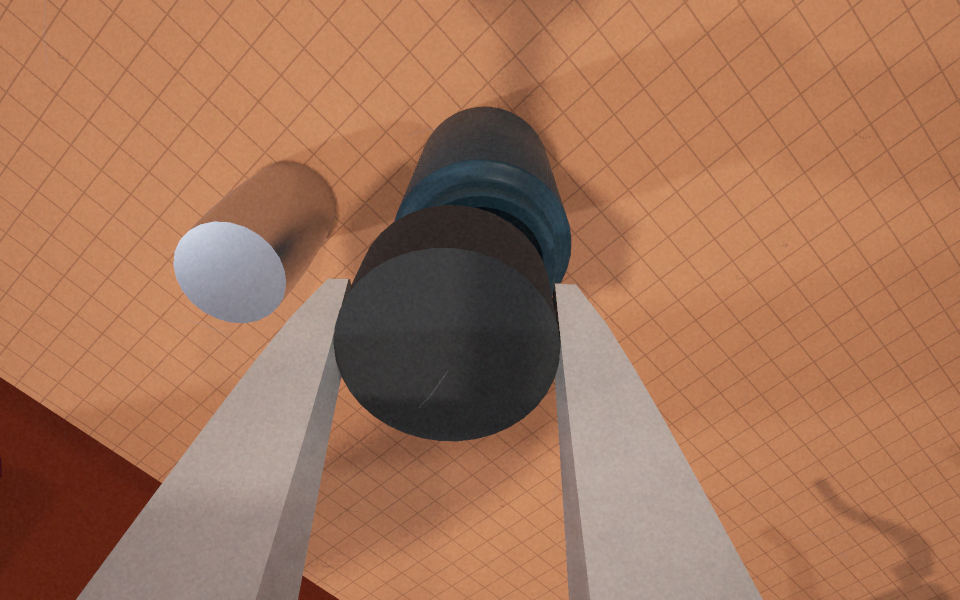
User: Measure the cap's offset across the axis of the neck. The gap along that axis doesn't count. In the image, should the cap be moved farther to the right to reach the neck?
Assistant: Yes

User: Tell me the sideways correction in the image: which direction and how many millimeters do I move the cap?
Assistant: Right, 6.4 mm

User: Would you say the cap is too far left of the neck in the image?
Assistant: Yes

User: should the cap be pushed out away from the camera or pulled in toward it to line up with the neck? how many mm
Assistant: pulled in toward the camera, 2.1 mm

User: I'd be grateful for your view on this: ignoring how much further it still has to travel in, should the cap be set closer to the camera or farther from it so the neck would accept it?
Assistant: closer

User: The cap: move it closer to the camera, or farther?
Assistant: Closer
